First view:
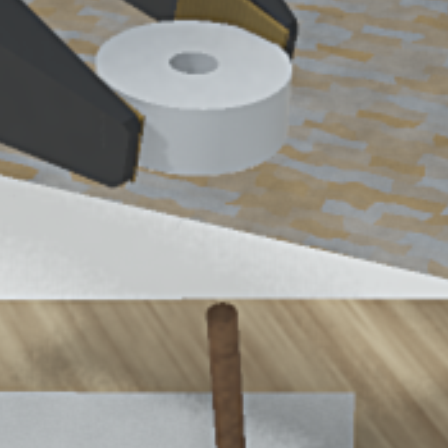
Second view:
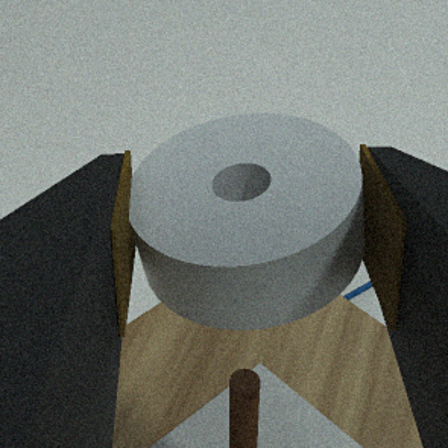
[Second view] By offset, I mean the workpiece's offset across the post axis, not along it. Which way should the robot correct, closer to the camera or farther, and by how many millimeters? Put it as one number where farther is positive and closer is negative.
+4.8 mm

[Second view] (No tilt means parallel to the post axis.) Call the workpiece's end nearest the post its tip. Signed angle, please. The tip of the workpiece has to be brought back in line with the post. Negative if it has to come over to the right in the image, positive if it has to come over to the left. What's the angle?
8°

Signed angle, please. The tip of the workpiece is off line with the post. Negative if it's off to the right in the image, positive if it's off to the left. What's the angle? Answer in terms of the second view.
-8°
